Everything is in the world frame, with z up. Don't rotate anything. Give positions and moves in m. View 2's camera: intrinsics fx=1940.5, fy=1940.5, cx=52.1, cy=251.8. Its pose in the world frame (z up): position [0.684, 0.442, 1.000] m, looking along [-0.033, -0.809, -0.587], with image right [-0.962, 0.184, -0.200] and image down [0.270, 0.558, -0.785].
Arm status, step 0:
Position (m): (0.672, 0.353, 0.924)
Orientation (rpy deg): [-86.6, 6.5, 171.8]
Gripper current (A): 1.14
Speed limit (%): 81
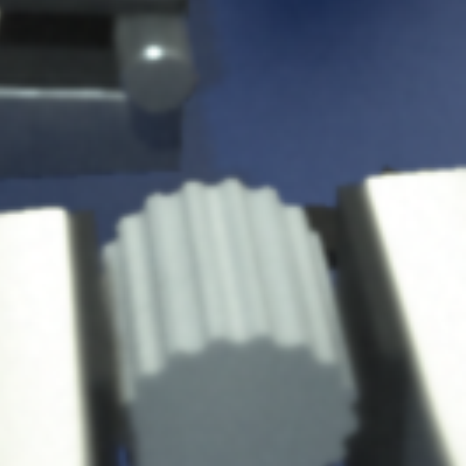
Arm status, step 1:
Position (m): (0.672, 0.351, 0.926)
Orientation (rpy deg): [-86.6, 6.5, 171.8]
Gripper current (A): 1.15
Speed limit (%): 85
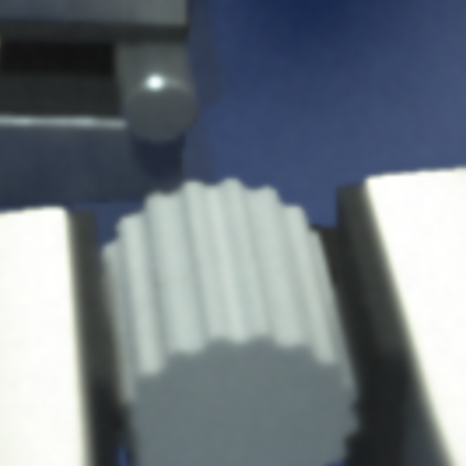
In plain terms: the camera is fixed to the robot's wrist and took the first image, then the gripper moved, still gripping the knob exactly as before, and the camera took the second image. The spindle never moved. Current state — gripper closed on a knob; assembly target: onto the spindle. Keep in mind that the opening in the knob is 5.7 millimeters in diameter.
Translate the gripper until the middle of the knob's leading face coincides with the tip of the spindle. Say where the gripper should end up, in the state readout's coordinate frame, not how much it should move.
(0.671, 0.335, 0.928)
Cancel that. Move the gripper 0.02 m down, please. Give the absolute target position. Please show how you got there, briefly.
Now at (0.672, 0.351, 0.926)
Move by (0.000, 0.000, -0.020)
x: 0.672 + 0.000 = 0.672
y: 0.351 + 0.000 = 0.351
z: 0.926 - 0.020 = 0.906
Answer: (0.672, 0.351, 0.906)
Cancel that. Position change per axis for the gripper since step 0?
(0.000, -0.002, 0.002)
